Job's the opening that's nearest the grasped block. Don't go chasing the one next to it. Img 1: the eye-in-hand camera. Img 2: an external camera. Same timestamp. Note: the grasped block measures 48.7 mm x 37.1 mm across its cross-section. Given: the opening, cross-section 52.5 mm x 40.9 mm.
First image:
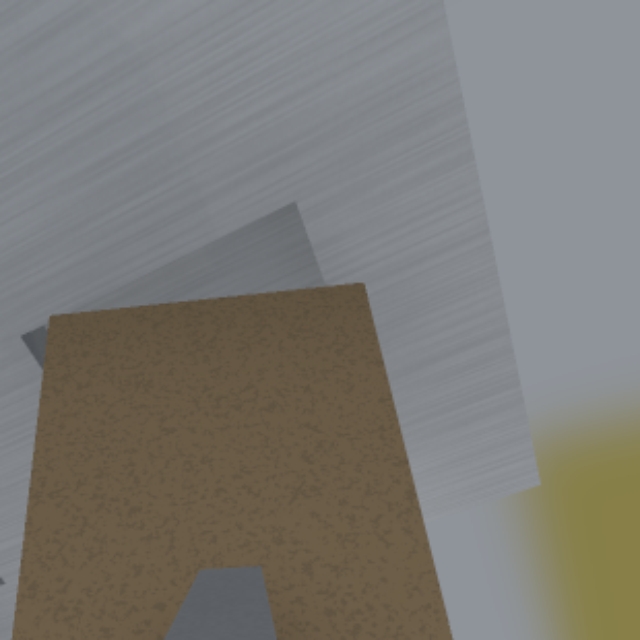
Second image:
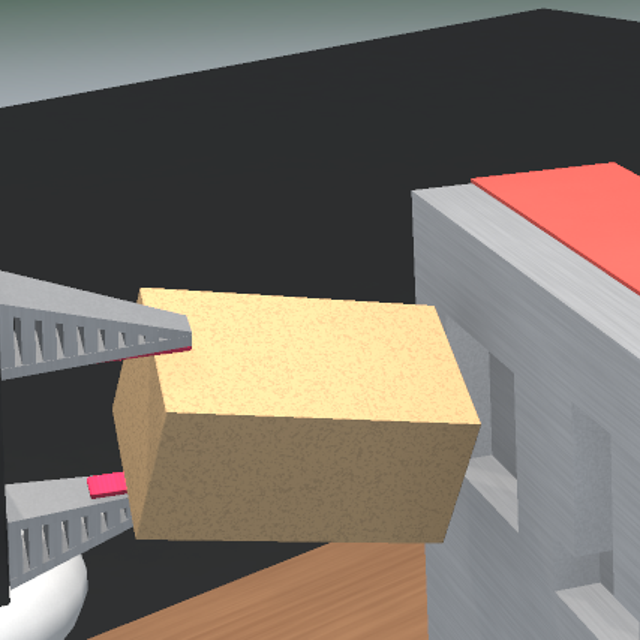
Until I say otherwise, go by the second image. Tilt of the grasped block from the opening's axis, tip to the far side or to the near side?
Far side
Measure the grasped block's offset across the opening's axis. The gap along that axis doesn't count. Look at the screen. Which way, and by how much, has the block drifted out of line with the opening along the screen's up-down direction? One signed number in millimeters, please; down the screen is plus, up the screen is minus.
-1 mm
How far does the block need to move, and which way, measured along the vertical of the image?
1 mm toward the bottom
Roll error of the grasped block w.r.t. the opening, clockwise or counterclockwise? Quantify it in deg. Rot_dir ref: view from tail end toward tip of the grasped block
20° clockwise
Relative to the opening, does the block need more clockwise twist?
No.
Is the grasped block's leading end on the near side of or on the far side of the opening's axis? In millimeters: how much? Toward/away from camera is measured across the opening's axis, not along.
3 mm to the far side
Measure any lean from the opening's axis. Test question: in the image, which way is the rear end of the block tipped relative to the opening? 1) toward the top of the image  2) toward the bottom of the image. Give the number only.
1
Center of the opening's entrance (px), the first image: (204, 380)
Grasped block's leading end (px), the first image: (218, 398)
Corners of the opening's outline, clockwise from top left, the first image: (20, 336), (295, 200), (374, 421), (137, 511)
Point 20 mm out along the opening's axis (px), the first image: (197, 438)
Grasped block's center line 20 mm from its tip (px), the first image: (223, 479)
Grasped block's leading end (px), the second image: (439, 422)
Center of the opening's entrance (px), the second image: (480, 419)
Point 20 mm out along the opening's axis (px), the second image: (404, 431)
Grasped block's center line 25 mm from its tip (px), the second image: (343, 418)
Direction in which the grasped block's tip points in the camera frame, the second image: [0.90, 0.10, 0.43]
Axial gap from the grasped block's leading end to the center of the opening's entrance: 10 mm
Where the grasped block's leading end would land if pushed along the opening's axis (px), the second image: (476, 416)
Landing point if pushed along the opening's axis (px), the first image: (220, 371)
